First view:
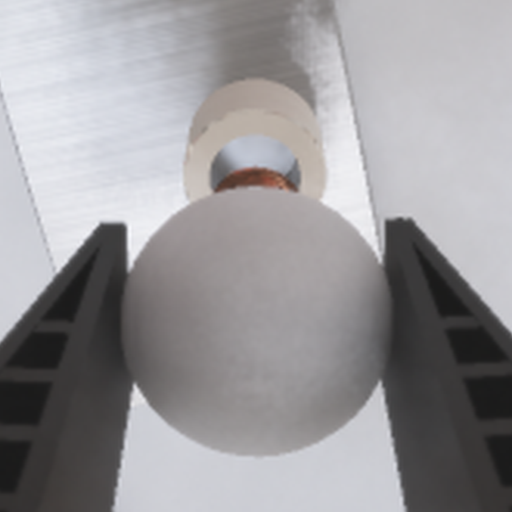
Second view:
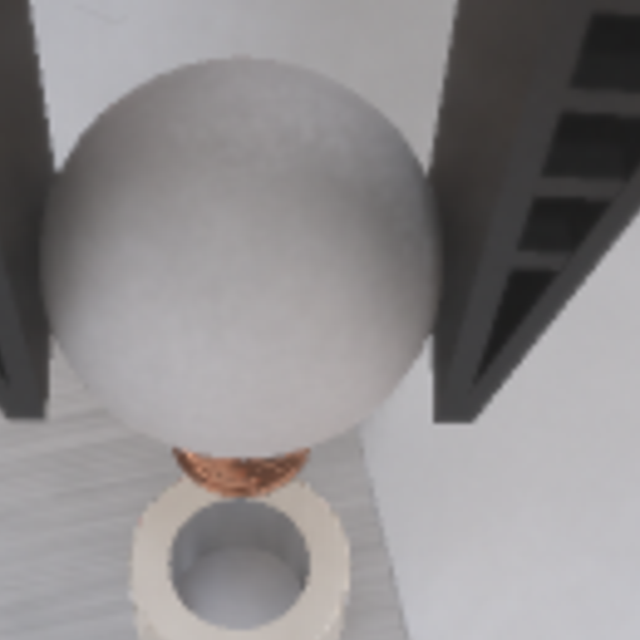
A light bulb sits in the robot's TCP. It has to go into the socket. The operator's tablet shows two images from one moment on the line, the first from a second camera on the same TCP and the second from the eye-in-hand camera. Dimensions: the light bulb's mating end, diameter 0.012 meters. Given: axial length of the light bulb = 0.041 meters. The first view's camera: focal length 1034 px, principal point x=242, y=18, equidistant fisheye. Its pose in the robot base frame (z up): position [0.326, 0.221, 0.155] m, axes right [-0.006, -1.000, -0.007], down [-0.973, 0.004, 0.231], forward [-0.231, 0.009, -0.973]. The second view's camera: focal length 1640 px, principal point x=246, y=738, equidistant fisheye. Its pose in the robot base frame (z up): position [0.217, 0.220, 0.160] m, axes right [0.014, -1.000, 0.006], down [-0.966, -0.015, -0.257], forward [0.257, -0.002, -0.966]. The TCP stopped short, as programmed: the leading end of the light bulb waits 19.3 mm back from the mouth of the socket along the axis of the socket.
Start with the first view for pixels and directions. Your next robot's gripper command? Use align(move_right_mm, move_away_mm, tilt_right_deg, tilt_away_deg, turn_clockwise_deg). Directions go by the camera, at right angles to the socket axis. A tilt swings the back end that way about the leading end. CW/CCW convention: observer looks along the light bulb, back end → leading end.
align(-0.1, 3.8, 0, 0, 0)
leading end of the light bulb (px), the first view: x=255, y=209
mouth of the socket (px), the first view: x=254, y=177
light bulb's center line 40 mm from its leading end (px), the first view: x=257, y=391
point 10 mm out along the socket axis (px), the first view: x=255, y=206
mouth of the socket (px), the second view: x=239, y=563
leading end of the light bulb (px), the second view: x=240, y=435
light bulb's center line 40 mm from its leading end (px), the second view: x=242, y=151
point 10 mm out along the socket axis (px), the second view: x=239, y=521
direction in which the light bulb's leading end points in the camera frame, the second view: [-0.01, 0.26, 0.97]
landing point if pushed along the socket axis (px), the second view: x=240, y=525
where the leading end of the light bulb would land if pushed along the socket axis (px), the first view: x=255, y=153
